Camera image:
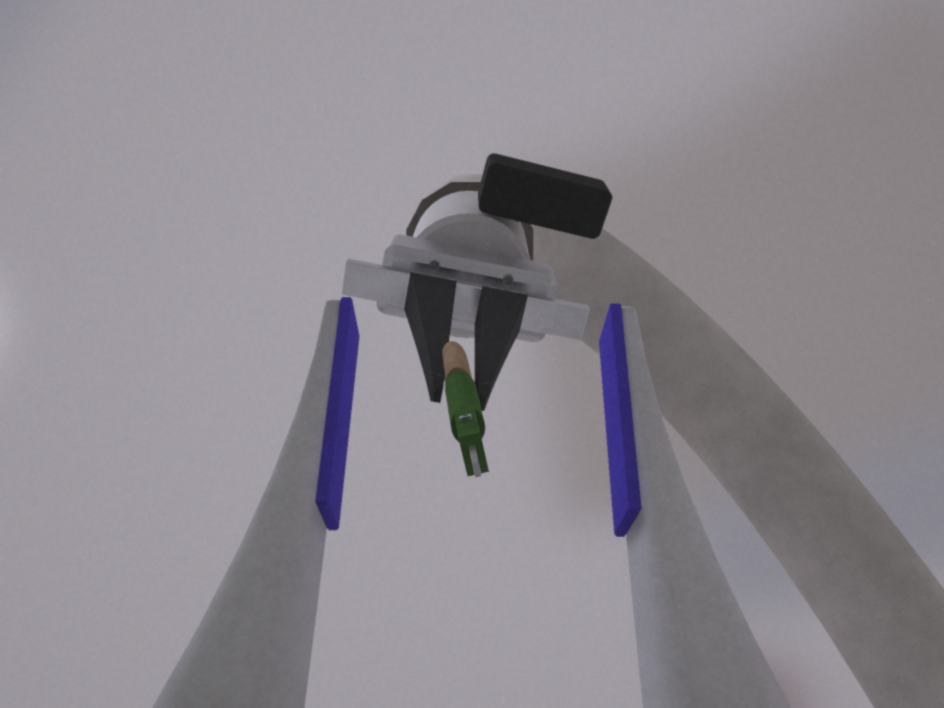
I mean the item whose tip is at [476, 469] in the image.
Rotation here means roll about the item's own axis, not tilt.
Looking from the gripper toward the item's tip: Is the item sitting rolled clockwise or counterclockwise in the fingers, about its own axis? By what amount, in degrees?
Clockwise, 23 deg
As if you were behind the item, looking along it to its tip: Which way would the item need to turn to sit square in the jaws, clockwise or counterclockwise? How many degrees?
Counterclockwise, 23 deg
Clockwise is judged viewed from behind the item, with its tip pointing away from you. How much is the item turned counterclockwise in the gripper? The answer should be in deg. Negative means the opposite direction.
-23
